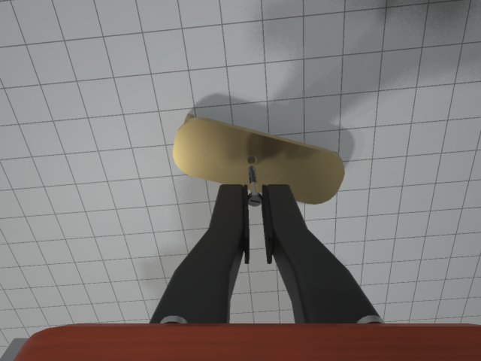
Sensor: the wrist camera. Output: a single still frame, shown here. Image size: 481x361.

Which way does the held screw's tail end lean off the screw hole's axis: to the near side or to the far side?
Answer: far side
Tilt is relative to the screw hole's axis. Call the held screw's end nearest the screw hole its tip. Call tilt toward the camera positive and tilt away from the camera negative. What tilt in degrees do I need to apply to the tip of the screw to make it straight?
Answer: -8°
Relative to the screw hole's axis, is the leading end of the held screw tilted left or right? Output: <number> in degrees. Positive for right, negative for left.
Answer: -1
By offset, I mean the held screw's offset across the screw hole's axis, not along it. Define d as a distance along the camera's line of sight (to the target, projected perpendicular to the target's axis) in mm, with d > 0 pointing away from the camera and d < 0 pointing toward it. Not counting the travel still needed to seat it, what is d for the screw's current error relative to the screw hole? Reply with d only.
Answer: 2.4
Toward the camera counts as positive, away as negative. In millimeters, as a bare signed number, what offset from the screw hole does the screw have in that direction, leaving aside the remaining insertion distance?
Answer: -2.4
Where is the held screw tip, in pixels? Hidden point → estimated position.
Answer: (251, 168)
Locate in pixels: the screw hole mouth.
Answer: (251, 160)
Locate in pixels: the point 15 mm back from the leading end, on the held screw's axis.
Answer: (253, 188)
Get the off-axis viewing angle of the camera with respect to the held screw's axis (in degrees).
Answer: 33°
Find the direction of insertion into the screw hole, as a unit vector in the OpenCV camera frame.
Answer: [0.00, -0.45, 0.89]
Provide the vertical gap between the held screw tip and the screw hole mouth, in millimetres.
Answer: 3.3 mm
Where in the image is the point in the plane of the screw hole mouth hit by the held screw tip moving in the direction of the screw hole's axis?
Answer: (251, 165)
